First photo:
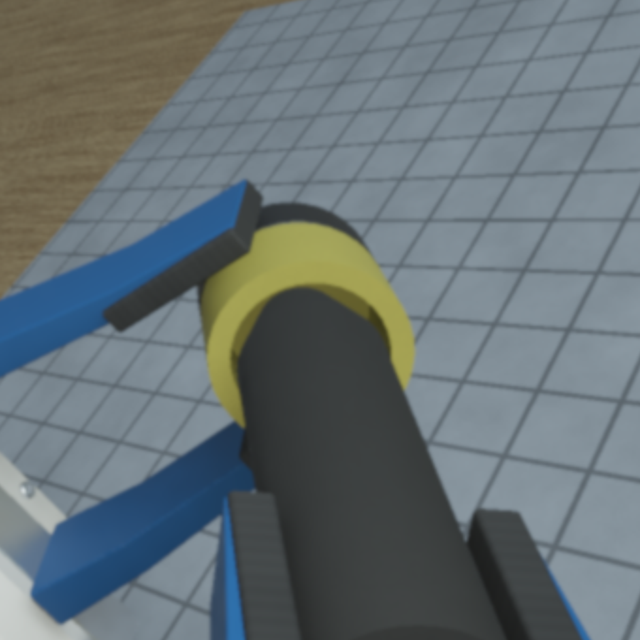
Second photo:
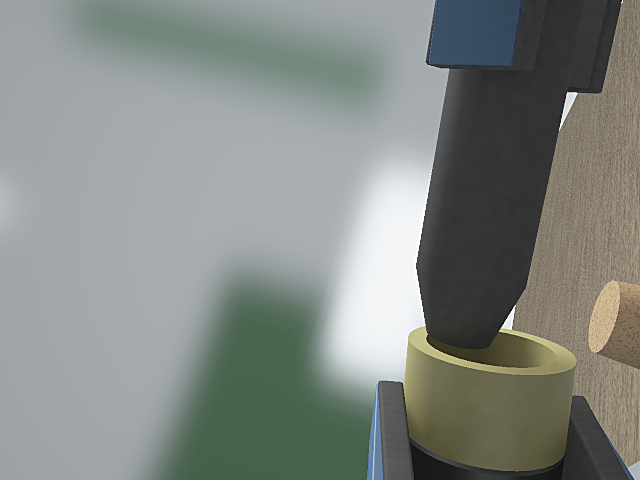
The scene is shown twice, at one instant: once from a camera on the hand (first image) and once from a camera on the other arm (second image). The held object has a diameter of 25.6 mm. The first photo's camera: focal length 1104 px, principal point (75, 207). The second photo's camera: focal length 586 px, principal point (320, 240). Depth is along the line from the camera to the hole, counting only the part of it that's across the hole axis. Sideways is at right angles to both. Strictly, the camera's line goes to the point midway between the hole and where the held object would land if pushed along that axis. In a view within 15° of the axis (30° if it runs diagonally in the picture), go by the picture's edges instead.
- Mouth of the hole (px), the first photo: (310, 357)
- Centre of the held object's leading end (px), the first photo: (299, 324)
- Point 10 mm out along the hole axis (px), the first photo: (319, 382)
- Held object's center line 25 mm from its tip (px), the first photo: (321, 401)
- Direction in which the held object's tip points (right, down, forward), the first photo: [0.05, -0.40, 0.92]
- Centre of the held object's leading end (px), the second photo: (458, 336)
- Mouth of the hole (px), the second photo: (489, 345)
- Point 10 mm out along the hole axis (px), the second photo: (493, 304)
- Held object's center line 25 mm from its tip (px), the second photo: (477, 235)
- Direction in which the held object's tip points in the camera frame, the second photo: [-0.13, 0.97, 0.19]
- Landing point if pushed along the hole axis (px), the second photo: (457, 340)
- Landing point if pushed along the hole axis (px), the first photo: (298, 322)
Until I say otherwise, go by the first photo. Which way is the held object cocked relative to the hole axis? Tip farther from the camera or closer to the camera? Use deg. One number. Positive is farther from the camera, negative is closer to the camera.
-5
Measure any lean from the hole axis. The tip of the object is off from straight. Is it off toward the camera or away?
toward
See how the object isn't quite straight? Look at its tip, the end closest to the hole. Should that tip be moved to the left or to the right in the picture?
Left
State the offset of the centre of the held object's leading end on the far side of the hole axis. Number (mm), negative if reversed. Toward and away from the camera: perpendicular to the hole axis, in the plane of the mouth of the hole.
-7.4
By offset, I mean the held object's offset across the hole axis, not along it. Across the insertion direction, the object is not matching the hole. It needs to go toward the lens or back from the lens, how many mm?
Back from the lens, 7.4 mm.
